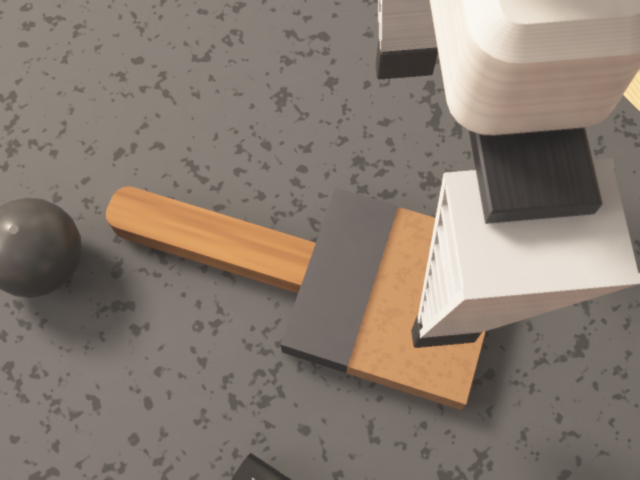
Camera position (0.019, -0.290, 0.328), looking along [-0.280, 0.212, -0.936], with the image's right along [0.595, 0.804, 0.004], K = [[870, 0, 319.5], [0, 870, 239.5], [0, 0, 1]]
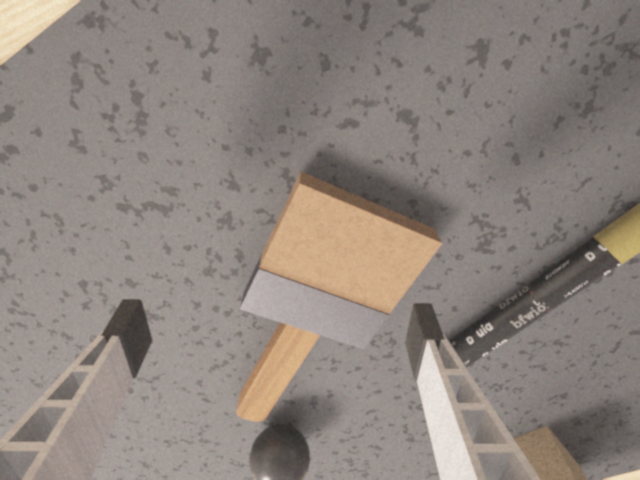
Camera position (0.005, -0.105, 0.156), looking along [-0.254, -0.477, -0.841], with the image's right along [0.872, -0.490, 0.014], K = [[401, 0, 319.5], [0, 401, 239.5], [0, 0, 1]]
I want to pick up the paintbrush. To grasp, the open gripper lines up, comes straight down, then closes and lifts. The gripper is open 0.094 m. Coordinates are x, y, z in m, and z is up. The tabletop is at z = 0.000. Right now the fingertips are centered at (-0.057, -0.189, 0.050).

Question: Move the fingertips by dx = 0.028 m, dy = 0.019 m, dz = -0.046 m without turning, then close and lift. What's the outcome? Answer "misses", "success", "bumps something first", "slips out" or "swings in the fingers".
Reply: slips out
